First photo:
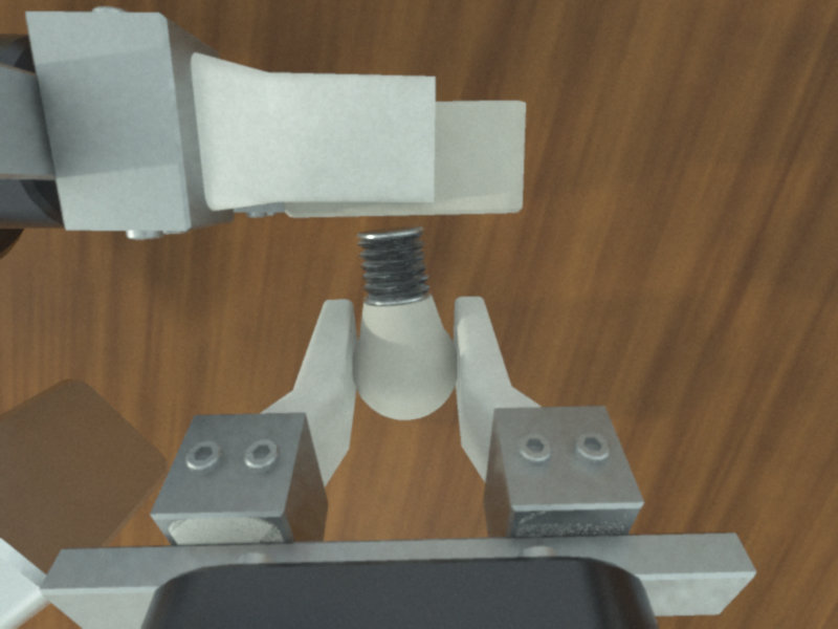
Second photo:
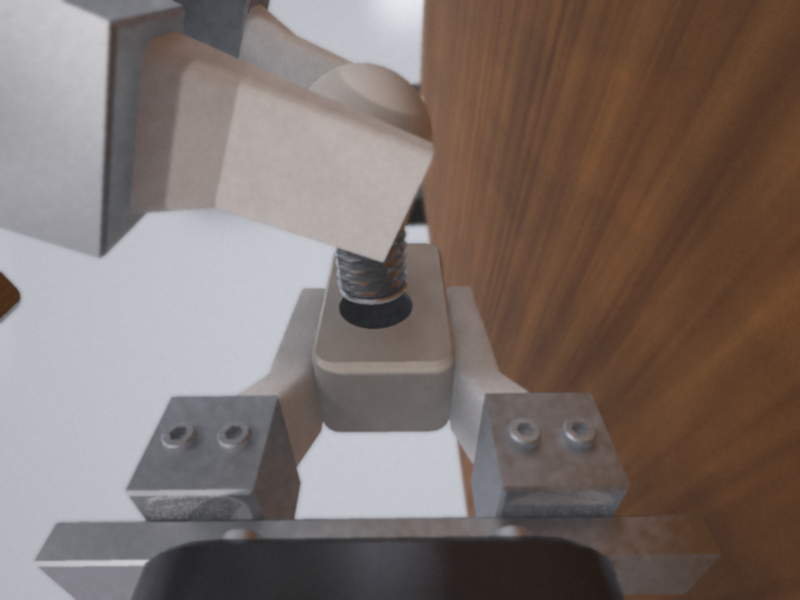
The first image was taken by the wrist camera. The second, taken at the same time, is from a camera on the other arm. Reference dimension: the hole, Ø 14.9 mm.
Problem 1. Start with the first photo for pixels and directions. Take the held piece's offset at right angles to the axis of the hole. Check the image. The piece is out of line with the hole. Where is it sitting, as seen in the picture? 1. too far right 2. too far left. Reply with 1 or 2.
1
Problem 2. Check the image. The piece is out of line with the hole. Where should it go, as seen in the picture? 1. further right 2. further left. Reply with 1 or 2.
2
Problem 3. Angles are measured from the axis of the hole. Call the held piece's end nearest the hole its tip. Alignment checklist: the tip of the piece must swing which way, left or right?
right
